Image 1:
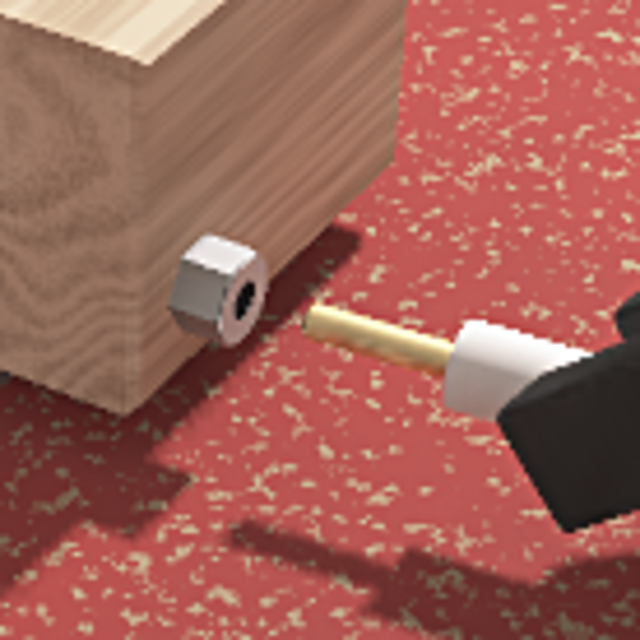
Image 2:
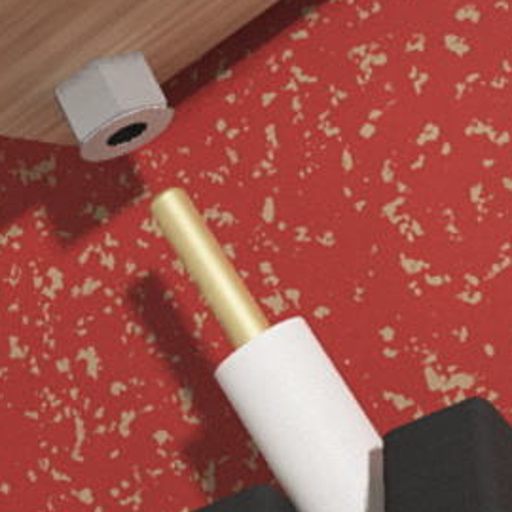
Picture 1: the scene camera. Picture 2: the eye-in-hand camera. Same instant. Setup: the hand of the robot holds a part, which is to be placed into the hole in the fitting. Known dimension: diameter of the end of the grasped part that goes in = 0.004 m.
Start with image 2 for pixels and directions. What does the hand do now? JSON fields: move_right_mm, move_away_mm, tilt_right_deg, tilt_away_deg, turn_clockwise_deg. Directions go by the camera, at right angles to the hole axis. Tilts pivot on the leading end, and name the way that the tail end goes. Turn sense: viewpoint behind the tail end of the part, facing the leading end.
{"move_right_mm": -0.5, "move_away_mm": 0.2, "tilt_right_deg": -5, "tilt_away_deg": 2, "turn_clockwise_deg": 0}
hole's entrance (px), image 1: [244, 300]
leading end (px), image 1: [307, 319]
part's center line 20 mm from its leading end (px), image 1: [477, 369]
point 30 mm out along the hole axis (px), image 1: [486, 387]
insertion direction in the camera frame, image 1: [-0.85, -0.39, 0.35]
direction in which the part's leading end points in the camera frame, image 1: [-0.90, -0.33, 0.30]
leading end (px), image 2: [163, 195]
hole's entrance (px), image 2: [127, 133]
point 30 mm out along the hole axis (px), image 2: [262, 400]
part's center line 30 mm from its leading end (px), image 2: [328, 456]
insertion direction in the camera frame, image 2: [-0.47, -0.84, 0.28]
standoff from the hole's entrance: 7.7 mm
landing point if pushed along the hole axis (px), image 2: [130, 131]
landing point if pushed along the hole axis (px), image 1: [246, 298]
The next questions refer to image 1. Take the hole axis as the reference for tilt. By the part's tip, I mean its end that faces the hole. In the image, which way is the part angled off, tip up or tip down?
Tip down
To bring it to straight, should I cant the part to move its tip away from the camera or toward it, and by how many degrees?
Tip away from the camera, 4°
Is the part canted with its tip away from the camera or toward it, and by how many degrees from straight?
Tip toward the camera, 4°
